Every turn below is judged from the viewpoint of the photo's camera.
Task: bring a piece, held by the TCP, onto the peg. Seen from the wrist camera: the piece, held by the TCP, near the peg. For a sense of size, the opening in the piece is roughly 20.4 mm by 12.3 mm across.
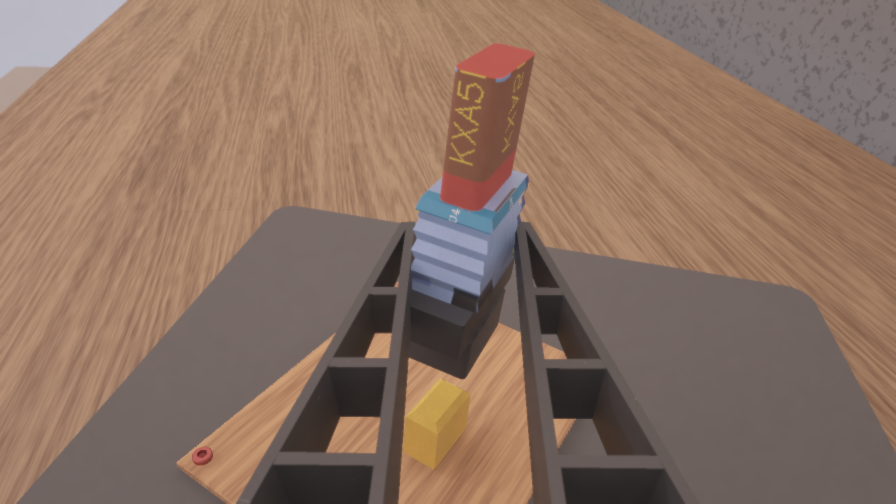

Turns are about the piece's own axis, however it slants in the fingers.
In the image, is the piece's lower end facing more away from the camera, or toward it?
away
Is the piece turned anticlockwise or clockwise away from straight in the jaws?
clockwise
